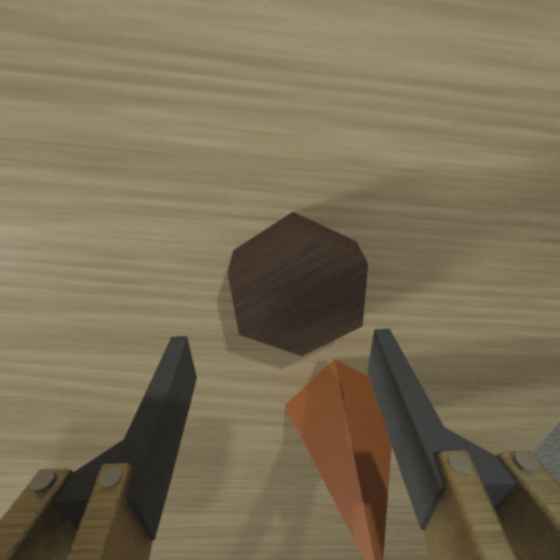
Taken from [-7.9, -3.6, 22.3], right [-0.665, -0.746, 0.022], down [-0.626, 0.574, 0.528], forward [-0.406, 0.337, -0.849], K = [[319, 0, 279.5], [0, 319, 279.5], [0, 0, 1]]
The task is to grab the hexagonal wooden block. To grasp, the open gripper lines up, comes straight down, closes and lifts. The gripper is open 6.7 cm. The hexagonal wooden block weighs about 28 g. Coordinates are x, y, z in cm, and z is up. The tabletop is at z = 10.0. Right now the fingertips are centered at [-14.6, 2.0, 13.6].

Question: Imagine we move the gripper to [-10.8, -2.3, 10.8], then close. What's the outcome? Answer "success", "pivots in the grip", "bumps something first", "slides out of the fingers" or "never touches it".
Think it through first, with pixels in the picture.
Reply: Open fingertips: [205, 183] and [392, 177]
Their height above the table: 0.8 cm
Way in: clear.
Between the pads: nothing. They close 0.3 cm to the side of it.
Answer: never touches it

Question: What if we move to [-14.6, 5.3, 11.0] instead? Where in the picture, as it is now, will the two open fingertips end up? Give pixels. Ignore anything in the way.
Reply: [159, 351] and [299, 346]

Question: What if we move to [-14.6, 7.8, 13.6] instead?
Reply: [105, 423] and [259, 417]

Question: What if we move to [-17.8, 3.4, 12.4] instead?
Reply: [233, 389] and [377, 384]

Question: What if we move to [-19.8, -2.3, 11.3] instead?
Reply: [353, 334] and [500, 329]

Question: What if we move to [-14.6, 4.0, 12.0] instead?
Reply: [170, 353] and [323, 347]
